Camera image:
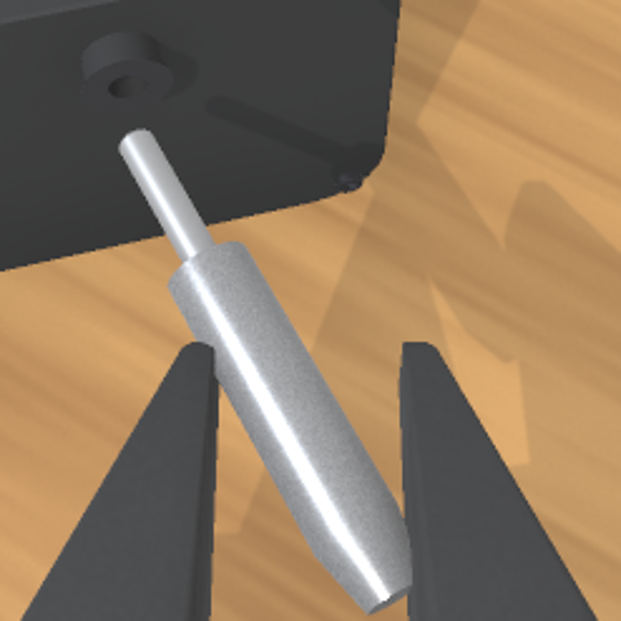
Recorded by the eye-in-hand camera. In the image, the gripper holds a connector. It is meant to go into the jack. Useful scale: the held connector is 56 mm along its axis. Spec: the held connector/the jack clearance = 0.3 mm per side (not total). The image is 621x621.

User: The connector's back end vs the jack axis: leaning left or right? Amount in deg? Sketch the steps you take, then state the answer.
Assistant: Tip at (133, 137)
50 mm back along its center line: (362, 540)
If it were straight, that would be at (230, 593)
The difference has a component of 140.6 px right
At about 10.77 px/mm, that's 140.6 / 10.77 = 13.1 mm
Its back end leans asin(13.1 / 50) = 15° that way, so its tip points left
Answer: Right, 15 degrees
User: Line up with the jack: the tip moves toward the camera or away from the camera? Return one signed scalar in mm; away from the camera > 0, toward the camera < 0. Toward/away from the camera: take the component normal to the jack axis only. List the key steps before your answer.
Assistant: Tip at (133, 137), jack at (128, 86)
Gap along the axis ≈ 8.5 mm
Pushed straight in, it lands at (119, 74)
Its miss has a component of 13.1 px toward the camera
Scale that way ≈ 4.9 px/mm
Offset = 13.1 / 4.9 = 2.7 mm
Answer: 2.7
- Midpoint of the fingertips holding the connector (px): (309, 362)
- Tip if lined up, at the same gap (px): (141, 148)
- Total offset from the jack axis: 2.7 mm
